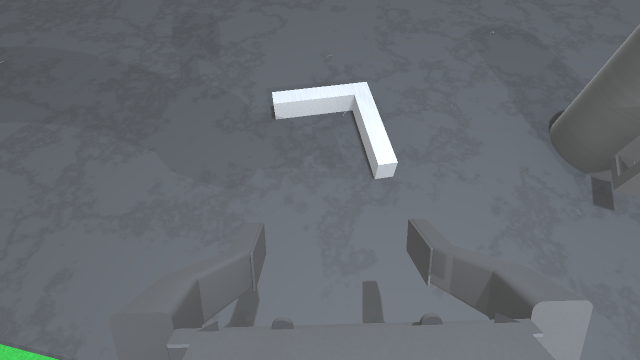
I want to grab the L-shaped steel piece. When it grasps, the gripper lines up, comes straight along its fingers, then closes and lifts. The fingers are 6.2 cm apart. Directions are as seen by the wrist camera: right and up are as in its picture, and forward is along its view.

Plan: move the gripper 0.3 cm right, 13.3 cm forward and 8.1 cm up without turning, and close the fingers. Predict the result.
A finger hits the L-shaped steel piece on the way in.
